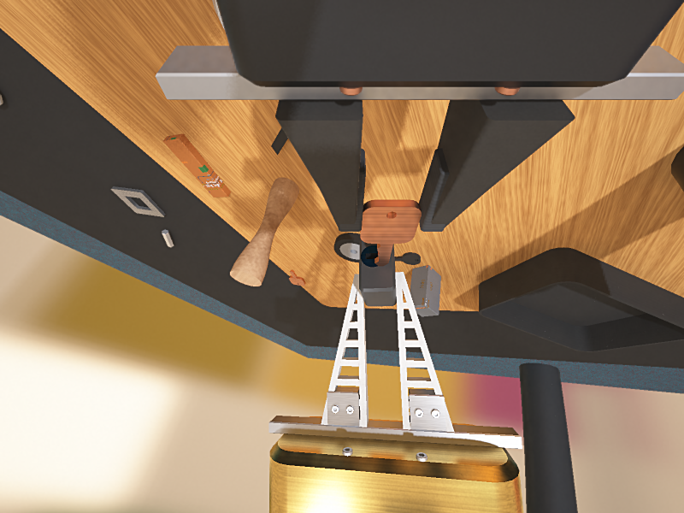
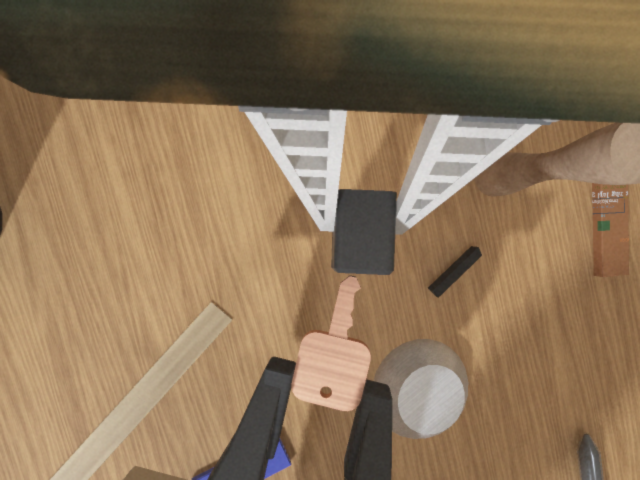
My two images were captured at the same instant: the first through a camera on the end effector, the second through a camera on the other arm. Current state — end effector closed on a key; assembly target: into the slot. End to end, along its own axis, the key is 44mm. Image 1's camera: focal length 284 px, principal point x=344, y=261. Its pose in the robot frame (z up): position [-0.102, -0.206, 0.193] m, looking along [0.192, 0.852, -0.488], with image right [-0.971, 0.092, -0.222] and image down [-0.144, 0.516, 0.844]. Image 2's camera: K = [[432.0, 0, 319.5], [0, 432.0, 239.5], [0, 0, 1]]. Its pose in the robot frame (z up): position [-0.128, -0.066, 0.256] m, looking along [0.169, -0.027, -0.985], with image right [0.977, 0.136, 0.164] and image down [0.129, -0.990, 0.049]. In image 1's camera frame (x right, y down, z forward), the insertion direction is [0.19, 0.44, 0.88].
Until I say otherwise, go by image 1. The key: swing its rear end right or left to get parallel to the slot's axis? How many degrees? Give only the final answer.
11 degrees left

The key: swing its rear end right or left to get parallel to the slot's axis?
left

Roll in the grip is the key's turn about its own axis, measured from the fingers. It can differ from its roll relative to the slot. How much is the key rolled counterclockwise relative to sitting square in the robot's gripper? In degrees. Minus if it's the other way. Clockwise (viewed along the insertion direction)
0

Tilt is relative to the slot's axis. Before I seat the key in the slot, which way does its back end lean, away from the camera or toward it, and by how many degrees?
Away from the camera, by 5 degrees.

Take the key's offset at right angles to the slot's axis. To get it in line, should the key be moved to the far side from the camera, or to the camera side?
To the far side from the camera, 6.2 mm.
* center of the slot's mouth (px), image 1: x=373, y=256
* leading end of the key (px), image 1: x=380, y=264
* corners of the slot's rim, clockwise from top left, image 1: x=365, y=253, x=380, y=252, x=380, y=258, x=365, y=259
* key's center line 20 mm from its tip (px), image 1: x=385, y=240
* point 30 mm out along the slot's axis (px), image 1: x=366, y=224
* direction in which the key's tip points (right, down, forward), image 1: [0.00, 0.54, 0.84]
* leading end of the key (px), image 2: x=353, y=276
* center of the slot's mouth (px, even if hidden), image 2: x=363, y=272
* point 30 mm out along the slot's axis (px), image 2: x=360, y=362
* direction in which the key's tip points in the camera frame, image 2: [0.22, -0.97, -0.06]
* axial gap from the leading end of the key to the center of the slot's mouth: 1.2 mm
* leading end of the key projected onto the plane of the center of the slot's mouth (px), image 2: x=353, y=272
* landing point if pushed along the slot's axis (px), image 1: x=380, y=265

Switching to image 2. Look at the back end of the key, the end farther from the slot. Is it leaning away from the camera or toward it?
Away

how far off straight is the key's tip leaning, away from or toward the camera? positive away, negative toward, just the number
-5°
